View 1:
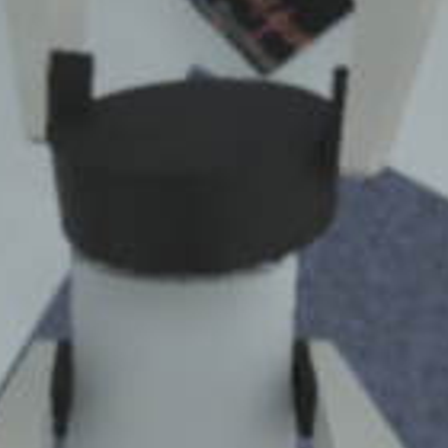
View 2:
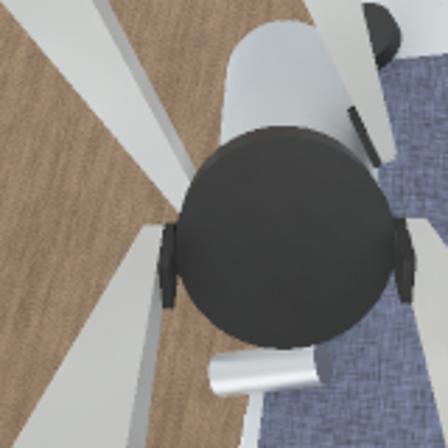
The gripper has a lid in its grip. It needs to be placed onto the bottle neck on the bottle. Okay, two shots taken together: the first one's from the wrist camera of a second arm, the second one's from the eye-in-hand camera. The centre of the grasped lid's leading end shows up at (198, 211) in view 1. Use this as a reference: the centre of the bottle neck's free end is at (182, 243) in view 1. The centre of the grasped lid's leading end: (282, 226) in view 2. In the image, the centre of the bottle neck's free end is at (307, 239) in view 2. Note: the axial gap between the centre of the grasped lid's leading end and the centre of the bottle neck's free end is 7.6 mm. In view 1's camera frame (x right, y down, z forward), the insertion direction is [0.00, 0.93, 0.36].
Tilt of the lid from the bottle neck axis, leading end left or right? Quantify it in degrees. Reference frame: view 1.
Right, 4°
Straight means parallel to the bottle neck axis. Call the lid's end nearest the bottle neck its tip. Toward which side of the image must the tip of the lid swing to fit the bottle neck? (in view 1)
Left
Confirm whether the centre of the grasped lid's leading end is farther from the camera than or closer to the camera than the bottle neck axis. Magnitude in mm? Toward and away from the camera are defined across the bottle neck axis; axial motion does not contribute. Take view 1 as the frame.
Closer, 8.7 mm
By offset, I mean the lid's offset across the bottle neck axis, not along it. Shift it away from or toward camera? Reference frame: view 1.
Away
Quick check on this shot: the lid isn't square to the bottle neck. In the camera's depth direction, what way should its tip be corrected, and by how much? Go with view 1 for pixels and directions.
Toward the camera, 9°
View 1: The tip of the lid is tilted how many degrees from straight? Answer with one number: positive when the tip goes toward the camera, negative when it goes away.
-9°
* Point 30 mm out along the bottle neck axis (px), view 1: (184, 57)
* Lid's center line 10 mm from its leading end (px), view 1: (193, 150)
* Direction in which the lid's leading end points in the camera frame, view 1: [0.08, 0.86, 0.50]
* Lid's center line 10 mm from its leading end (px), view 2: (284, 239)
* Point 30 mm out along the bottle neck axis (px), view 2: (317, 309)
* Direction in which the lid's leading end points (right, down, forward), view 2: [0.00, -0.23, 0.97]
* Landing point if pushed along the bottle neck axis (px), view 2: (281, 211)
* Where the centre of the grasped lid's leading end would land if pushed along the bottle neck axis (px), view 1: (197, 258)
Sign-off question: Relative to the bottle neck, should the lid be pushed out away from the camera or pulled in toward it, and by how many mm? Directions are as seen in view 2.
Out away from the camera, 7.5 mm
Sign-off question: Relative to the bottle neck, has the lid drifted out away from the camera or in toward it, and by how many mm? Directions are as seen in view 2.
In toward the camera, 7.5 mm
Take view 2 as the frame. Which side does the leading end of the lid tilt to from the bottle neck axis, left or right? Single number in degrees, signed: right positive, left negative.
-1
